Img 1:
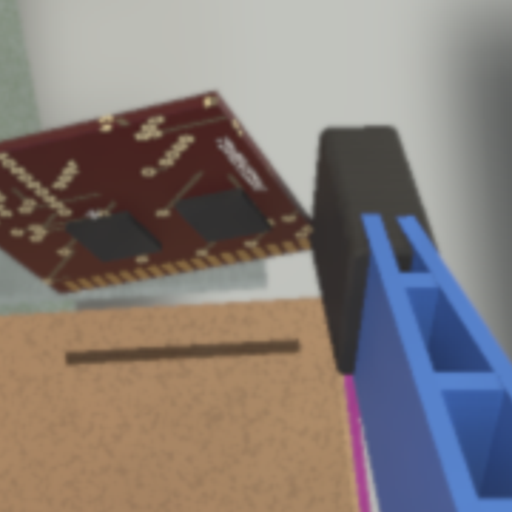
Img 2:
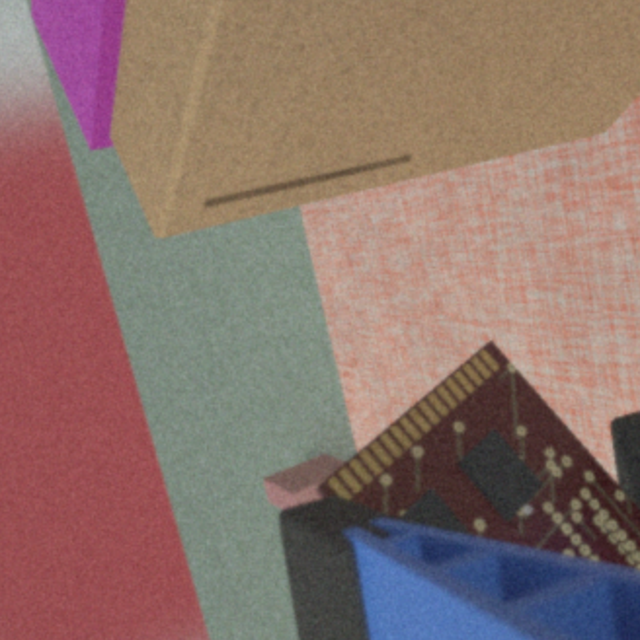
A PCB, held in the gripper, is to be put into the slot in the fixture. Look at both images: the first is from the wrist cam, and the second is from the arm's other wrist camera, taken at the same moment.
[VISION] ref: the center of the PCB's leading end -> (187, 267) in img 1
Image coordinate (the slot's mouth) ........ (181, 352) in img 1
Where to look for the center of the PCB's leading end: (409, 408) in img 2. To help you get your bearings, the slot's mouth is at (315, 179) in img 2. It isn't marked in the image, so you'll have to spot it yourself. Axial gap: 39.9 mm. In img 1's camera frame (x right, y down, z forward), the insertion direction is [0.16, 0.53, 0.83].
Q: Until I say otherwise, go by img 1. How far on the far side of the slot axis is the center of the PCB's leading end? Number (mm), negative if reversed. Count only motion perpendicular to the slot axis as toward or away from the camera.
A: -2.8
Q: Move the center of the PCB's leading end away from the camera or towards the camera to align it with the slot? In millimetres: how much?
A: 2.8 mm away
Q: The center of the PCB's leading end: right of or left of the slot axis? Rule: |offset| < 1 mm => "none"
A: Right
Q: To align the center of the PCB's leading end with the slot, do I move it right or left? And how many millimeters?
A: 4.1 mm left
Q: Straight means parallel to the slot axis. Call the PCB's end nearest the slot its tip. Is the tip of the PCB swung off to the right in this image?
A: Yes.
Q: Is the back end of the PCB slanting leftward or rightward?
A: It slants leftward.
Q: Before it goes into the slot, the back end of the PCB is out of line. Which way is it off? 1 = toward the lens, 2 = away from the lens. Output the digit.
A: 2
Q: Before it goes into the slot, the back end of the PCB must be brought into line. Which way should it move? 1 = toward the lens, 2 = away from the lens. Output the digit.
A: 1
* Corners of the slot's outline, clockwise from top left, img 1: (65, 351), (299, 339), (300, 353), (65, 365)
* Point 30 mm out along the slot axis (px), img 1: (160, 283)
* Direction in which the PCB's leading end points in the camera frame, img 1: [0.43, 0.49, 0.76]
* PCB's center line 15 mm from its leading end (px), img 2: (479, 490)
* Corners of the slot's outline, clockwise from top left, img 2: (206, 199), (414, 153), (409, 161), (203, 208)
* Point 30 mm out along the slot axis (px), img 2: (400, 344)
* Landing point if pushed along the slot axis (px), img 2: (292, 177)
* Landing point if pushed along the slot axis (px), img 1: (210, 362)
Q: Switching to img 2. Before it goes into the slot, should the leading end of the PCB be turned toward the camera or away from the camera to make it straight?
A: away
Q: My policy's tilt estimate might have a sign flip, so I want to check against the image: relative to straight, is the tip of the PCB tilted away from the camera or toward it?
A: The tip is tilted toward the camera.
